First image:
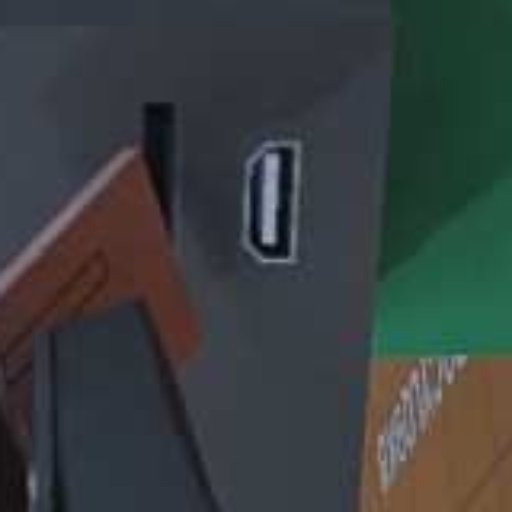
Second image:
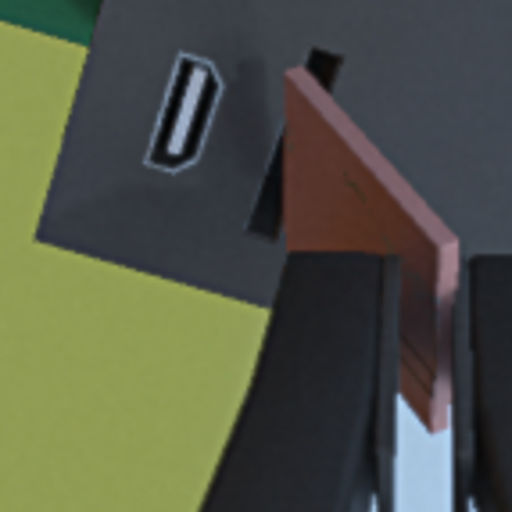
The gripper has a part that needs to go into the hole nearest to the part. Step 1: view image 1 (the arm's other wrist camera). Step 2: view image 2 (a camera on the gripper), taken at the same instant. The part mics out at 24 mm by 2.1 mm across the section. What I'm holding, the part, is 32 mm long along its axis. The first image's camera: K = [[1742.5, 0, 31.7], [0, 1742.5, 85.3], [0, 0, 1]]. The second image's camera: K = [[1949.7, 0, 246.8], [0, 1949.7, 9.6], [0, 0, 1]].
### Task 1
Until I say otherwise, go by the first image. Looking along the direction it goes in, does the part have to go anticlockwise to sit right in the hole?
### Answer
No
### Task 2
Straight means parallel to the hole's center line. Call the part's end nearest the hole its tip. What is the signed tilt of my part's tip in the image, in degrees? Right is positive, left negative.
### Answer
31°
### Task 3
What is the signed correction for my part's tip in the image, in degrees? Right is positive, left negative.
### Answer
-31°
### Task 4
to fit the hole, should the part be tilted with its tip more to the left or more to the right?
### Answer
left
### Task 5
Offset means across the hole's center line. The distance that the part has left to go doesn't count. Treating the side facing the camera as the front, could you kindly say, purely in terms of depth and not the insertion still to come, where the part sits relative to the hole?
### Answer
Behind it
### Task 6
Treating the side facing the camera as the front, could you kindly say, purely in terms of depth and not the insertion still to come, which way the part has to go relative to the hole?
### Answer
Toward the front
